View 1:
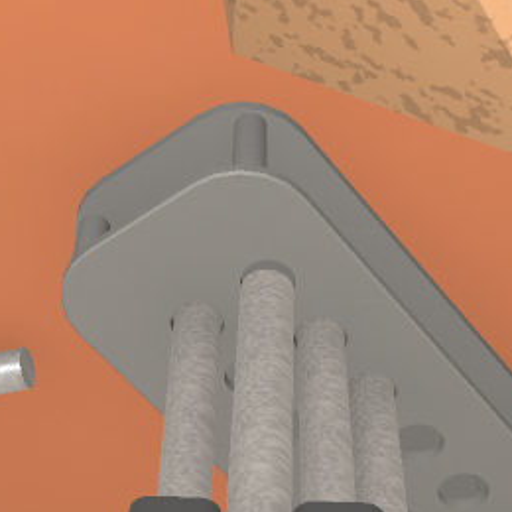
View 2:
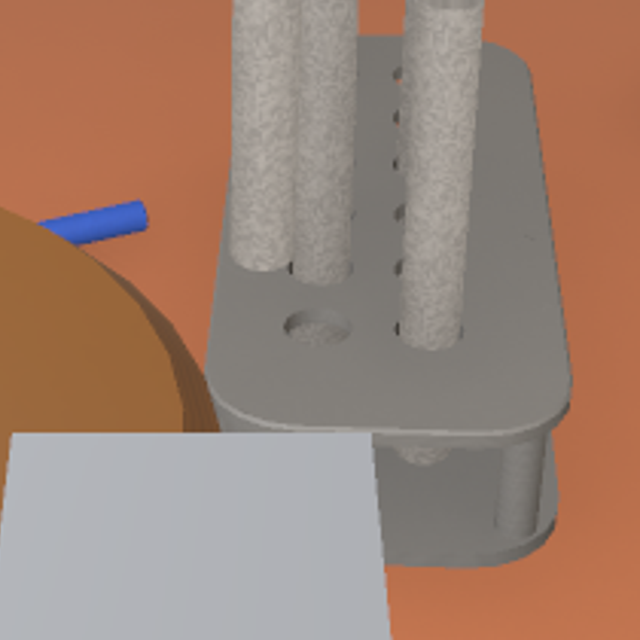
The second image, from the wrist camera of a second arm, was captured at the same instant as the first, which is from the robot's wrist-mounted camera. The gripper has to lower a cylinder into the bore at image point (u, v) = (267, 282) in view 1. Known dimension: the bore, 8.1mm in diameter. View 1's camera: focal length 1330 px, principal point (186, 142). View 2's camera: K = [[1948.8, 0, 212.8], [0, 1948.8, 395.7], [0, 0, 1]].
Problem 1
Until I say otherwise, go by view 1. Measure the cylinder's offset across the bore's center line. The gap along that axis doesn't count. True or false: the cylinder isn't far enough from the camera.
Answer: True
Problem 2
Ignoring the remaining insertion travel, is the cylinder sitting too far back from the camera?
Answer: No.
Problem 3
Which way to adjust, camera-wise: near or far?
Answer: Far.
